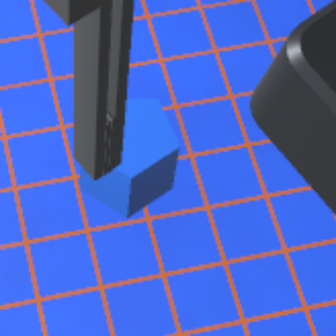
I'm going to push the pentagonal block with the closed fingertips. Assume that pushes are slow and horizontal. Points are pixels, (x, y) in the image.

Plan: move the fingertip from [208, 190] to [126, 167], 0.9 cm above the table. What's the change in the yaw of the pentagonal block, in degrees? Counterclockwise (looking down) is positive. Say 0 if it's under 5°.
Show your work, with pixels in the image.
In the image, it goes mostly left.
The center of mass is at [127, 155]. Projected to the push's height, it's at [126, 167].
The push's line passes through the center of mass.
Pushing left, through the center of mass, slides it with almost no turn.
Answer: 0
